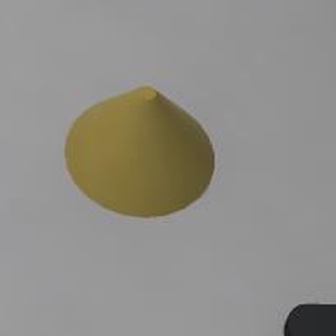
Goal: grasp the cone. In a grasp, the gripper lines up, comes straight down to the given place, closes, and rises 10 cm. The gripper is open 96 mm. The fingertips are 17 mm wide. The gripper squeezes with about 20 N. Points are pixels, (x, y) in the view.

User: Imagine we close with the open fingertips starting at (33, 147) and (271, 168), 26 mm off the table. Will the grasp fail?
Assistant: Yes.
